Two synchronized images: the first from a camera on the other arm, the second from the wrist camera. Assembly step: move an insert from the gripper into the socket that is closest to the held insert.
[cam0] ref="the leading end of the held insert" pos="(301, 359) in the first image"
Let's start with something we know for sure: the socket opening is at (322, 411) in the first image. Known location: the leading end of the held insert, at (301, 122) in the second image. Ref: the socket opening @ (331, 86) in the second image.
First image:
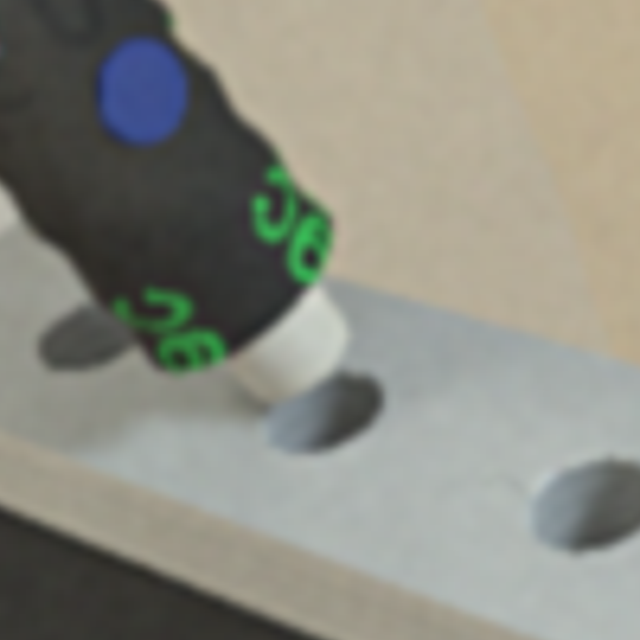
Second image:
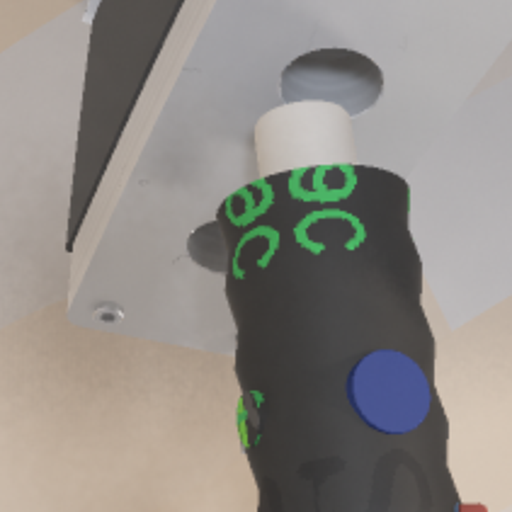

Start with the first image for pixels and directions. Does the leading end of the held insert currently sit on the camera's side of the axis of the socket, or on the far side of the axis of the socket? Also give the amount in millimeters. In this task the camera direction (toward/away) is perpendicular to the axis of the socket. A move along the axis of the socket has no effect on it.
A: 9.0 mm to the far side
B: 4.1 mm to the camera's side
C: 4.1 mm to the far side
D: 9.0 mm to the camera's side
C

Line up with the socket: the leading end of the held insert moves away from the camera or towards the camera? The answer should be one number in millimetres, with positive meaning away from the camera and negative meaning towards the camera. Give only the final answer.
-4.1

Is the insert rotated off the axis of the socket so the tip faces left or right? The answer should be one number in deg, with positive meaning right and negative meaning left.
+17
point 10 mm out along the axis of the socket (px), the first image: (291, 330)
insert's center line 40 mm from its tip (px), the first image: (43, 58)
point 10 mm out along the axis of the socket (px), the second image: (334, 149)
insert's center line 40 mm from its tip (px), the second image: (350, 458)
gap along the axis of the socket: 3.6 mm
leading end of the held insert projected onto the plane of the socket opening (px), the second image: (301, 100)
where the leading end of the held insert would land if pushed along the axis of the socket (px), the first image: (311, 388)

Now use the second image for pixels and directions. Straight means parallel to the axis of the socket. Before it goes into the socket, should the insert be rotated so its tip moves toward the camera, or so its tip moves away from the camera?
It should be rotated so its tip moves away from the camera.
